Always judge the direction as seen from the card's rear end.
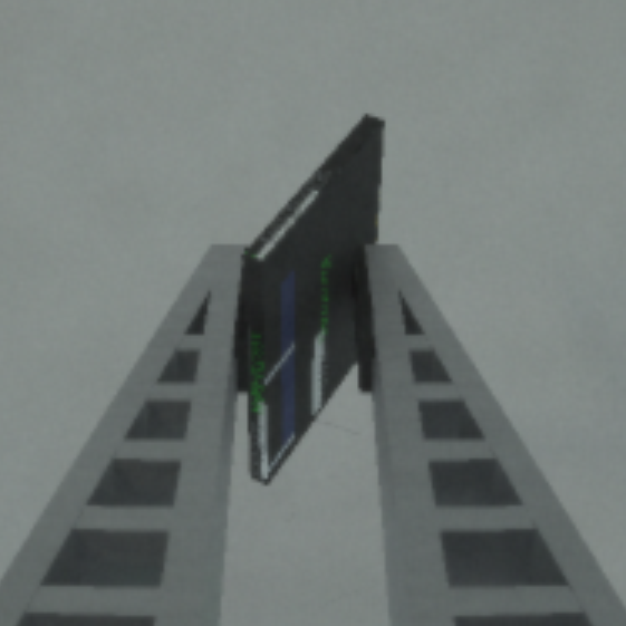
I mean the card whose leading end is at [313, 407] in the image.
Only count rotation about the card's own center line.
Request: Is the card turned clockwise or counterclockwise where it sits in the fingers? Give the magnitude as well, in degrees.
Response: clockwise, 28.8 degrees
